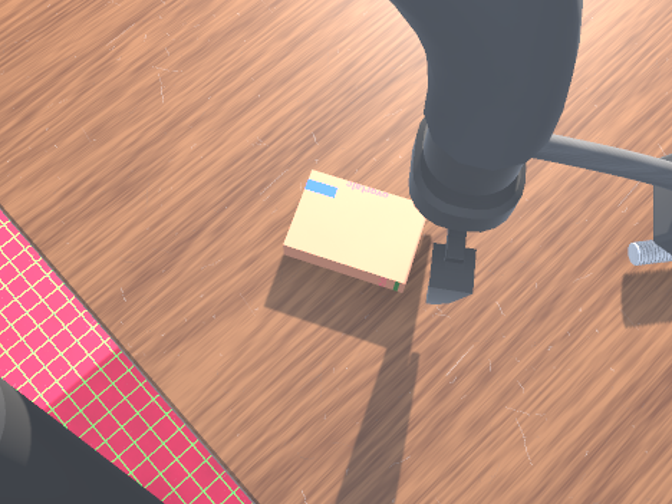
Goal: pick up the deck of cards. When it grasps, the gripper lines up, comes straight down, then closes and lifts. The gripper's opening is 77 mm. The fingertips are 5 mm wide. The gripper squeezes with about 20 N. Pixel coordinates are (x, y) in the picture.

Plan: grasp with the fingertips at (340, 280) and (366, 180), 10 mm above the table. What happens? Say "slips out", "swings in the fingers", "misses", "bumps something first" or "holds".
holds
